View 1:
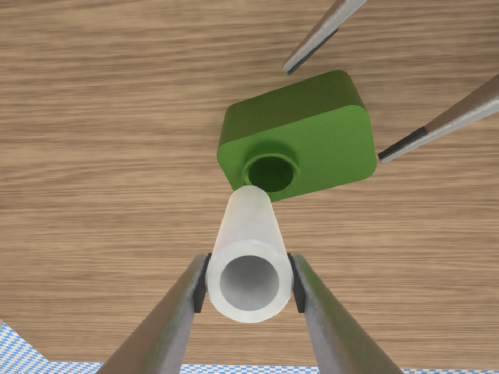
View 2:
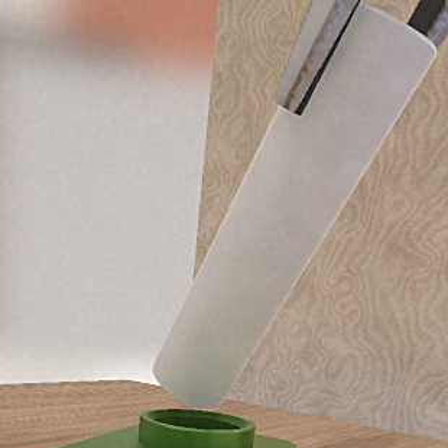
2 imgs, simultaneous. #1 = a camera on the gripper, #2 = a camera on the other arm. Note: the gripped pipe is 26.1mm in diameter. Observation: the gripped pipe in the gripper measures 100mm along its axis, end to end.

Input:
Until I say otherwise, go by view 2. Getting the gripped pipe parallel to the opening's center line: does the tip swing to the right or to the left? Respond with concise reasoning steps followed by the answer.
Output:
Tip at x=188, y=381
50 mm back along its center line: x=266, y=240
If it were straight, that would be at x=203, y=220
The difference has a component of 61.6 px to the right
At about 3.45 px/mm, that's 61.6 / 3.45 = 17.9 mm
Its rear end leans asin(17.9 / 50) = 21° that way, so its tip points to the left
Final answer: right

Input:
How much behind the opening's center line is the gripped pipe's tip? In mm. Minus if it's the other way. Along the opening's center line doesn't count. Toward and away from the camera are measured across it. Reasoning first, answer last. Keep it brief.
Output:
View 2: tip at x=188, y=381, opening at x=197, y=418
View 1: tip at x=249, y=207, opening at x=270, y=177
Let g be the gap along the axis, d the offset away from view 2's camera, and s the offset to the right in view 2
s ≈ -3.8 mm
In view 2 it looks 11.8 mm out along the axis: 0.98 g + 0.18 d = 11.8
In view 1 it looks -12.9 mm across the axis (right is positive): -0.77 d - 0.64 s = -12.9
Solving: g = 8.4 mm, d = 19.9 mm
Final answer: 19.9

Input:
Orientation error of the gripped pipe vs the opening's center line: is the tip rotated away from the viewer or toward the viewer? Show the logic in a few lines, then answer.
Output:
If it were straight, the gripped pipe would be seen about 84° from end-on
It's seen about 61° from end-on
Its rear end leans 84 - 61 = 23° toward the viewer, so its tip points away from the viewer
Final answer: away
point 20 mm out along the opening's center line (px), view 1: x=271, y=201
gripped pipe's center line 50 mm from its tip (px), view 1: x=249, y=232
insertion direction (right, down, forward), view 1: [0.04, -0.65, 0.76]
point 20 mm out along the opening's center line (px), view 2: x=204, y=350
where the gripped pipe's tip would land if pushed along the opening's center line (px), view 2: x=186, y=407
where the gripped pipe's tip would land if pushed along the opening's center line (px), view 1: x=250, y=197

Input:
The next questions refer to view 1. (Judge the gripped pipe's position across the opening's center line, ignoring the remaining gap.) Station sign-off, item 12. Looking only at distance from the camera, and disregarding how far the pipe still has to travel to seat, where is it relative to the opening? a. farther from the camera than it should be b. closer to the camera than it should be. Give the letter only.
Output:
a

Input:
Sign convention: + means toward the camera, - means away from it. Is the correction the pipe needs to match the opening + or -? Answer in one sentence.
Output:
The correction is +.
